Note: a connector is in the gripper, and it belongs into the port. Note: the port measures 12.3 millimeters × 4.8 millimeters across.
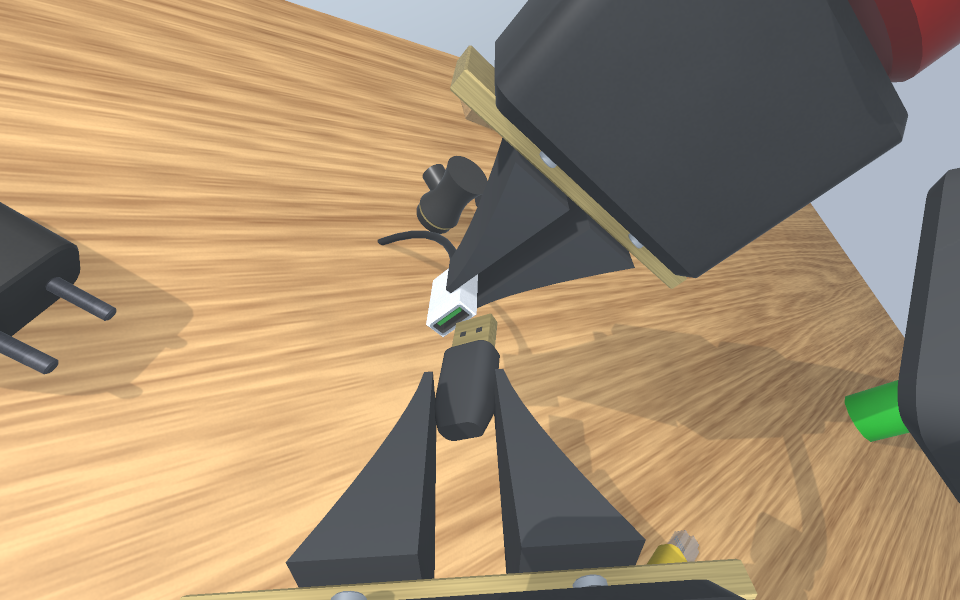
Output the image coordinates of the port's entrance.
(450, 320)
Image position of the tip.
(476, 322)
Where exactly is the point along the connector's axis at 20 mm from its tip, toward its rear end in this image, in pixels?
(468, 376)
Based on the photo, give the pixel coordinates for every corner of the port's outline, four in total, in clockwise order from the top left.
(432, 325), (459, 306), (470, 315), (442, 333)
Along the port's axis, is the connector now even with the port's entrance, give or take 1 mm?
no
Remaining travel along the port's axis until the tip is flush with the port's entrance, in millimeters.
6.7 mm
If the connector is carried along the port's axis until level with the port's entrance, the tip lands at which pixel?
(477, 307)
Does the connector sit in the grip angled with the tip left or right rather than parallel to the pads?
right
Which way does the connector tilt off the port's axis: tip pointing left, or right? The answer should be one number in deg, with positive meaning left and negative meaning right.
-4
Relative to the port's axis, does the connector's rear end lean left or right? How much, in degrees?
4° left
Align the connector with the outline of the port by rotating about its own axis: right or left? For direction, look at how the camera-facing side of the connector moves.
left
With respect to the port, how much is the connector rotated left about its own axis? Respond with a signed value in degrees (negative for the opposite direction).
-16
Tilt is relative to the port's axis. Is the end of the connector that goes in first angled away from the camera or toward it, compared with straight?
toward
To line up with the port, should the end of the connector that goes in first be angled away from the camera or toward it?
away
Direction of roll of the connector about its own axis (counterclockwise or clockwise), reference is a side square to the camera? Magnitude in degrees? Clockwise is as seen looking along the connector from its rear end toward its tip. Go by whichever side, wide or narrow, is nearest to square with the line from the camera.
34° counterclockwise
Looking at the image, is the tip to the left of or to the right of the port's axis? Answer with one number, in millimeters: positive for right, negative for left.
8.0
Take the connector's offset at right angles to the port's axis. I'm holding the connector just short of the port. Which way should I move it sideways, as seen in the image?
Left.
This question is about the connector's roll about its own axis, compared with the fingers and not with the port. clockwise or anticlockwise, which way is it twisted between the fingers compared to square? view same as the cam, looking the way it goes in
anticlockwise
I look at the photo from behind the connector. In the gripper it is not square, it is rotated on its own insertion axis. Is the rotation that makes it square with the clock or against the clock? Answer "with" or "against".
with
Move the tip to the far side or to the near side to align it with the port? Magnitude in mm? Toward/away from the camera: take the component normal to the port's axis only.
6.1 mm to the far side
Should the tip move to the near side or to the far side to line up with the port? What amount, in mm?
6.1 mm to the far side
